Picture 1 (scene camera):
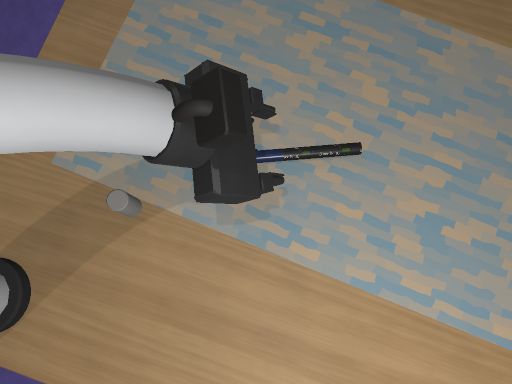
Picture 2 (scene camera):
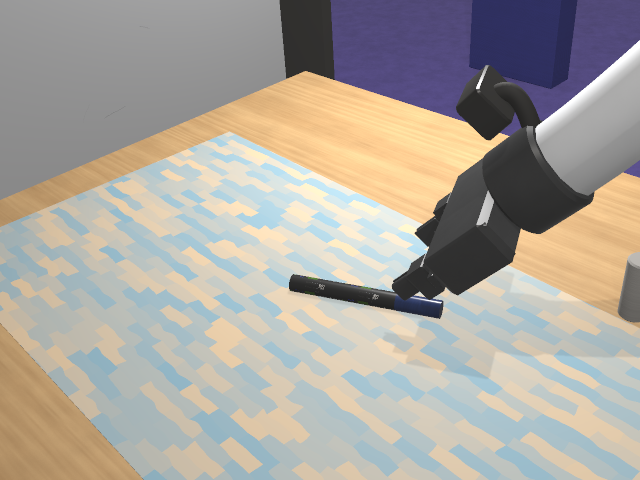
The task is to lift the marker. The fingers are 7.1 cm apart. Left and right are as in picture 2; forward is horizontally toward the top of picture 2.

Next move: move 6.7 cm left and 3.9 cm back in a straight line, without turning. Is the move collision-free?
Yes.
